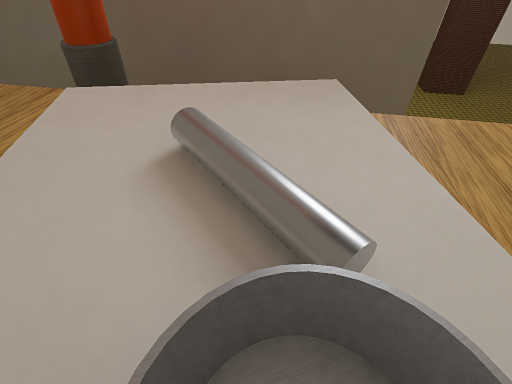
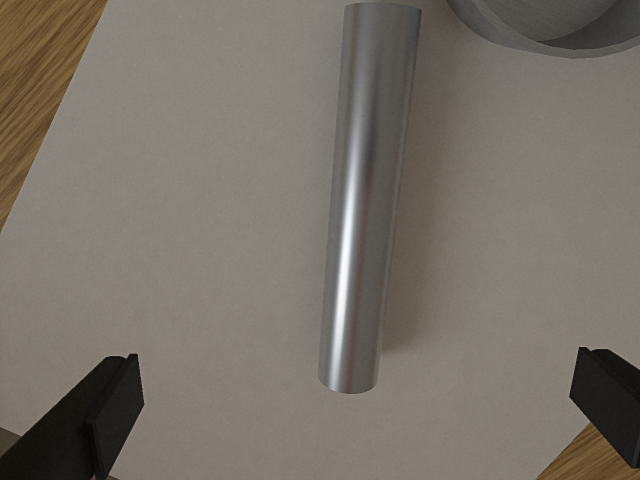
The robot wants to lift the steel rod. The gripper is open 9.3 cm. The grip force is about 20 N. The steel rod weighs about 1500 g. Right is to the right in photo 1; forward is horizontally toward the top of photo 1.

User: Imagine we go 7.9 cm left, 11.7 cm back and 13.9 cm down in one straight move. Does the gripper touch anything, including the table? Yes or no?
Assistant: No
